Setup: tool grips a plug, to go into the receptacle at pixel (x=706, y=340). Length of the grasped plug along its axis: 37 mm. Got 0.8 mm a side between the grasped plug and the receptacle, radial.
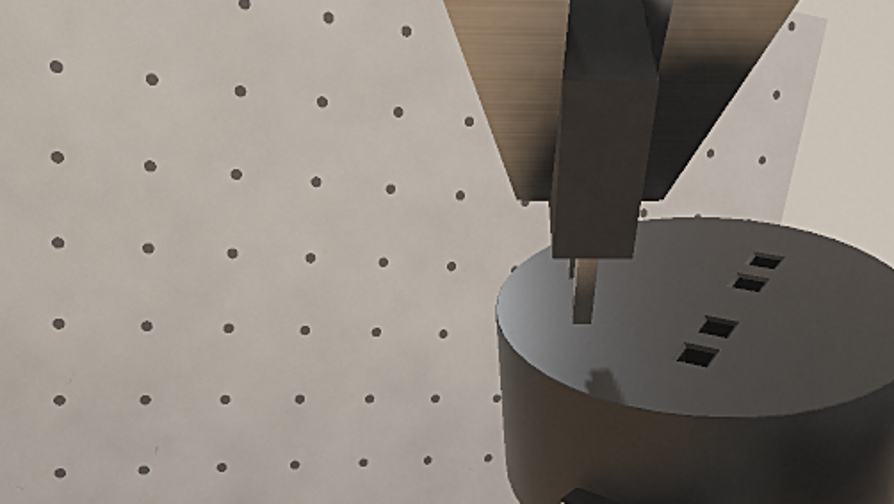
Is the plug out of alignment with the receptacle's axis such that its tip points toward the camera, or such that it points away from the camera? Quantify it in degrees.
Away, 19°
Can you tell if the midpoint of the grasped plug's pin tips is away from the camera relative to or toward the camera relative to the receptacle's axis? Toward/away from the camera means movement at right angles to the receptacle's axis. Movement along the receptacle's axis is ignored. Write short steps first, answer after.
Tip at x=579, y=294, receptacle at x=706, y=340
Gap along the axis ≈ 5.6 mm
Pushed straight in, it lands at x=579, y=332
Its miss has a component of 5.5 px away from the camera
Scale that way ≈ 3.76 px/mm
Offset = 5.5 / 3.76 = 1.5 mm
=> Away
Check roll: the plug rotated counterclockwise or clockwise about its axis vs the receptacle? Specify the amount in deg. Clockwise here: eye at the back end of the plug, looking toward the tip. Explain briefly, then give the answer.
Across its tip, its midline runs from x=569, y=294 to x=588, y=294
Matched to the receptacle, that would run from x=570, y=291 to x=587, y=297
So it's rolled about 29° counterclockwise
=> Counterclockwise, 29°
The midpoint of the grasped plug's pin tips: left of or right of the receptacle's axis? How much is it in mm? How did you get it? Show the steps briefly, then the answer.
Tip at x=579, y=294, receptacle at x=706, y=340
Gap along the axis ≈ 5.6 mm
Pushed straight in, it lands at x=579, y=332
Its miss has a component of 126.9 px left
Scale that way ≈ 7.69 px/mm
Offset = 126.9 / 7.69 = 16.5 mm
=> Left, 16.5 mm
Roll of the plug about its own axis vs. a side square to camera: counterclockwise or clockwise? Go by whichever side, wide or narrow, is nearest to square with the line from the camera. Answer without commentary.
Counterclockwise
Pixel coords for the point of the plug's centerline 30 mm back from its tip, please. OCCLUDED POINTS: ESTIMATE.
x=598, y=93
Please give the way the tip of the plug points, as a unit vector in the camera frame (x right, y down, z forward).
[-0.04, 0.61, 0.79]
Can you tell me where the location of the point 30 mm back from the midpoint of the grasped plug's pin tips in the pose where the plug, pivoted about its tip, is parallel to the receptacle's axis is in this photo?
x=575, y=53
